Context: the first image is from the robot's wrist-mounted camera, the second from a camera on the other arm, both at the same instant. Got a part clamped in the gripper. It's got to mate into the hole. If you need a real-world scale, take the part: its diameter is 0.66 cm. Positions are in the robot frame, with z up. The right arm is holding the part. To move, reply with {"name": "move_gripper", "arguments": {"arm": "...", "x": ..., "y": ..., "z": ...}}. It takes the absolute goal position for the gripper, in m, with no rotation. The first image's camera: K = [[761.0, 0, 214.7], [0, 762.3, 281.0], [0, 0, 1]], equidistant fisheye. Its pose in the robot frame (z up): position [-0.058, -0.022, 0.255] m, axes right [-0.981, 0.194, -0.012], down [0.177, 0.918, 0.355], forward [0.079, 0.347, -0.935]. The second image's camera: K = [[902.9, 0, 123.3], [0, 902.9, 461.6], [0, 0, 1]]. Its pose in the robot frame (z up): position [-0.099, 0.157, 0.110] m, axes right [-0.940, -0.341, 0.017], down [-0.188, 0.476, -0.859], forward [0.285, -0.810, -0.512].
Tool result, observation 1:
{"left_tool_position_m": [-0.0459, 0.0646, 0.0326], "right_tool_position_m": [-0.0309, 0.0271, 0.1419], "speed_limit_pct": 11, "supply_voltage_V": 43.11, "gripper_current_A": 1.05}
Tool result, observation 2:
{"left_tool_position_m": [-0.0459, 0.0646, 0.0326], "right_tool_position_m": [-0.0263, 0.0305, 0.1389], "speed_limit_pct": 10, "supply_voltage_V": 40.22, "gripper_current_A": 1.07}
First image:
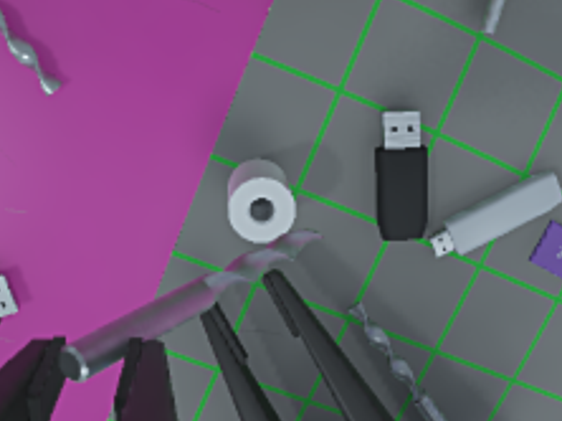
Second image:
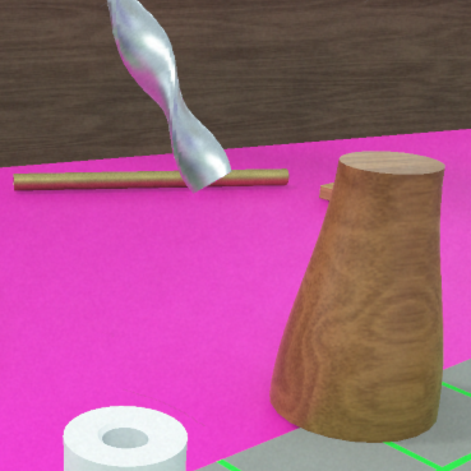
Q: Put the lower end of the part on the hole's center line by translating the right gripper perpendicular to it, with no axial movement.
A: {"name": "move_gripper", "arguments": {"arm": "right", "x": -0.0156, "y": 0.0335, "z": 0.1389}}
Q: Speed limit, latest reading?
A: 10%
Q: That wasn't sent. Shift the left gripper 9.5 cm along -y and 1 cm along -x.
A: {"name": "move_gripper", "arguments": {"arm": "left", "x": -0.0559, "y": -0.0304, "z": 0.0326}}
